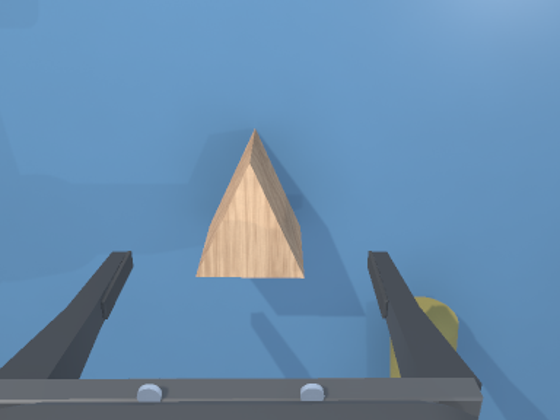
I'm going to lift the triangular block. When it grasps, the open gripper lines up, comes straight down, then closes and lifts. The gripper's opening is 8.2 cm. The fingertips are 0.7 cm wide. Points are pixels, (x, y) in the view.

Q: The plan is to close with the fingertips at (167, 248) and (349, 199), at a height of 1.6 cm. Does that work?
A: Yes.
